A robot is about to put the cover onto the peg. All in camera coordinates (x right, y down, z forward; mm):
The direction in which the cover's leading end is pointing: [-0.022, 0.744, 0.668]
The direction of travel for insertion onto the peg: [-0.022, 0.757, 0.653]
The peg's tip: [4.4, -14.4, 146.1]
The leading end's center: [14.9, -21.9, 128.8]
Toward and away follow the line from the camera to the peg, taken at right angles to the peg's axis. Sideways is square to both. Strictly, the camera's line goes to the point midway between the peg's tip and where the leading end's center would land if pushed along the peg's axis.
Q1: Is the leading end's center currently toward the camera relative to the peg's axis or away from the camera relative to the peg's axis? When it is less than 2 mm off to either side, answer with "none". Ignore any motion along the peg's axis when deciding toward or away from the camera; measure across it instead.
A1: Toward
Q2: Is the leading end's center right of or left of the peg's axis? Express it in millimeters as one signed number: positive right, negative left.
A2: 10.9
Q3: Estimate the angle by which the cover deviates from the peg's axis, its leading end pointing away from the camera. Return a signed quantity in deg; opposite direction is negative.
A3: 1
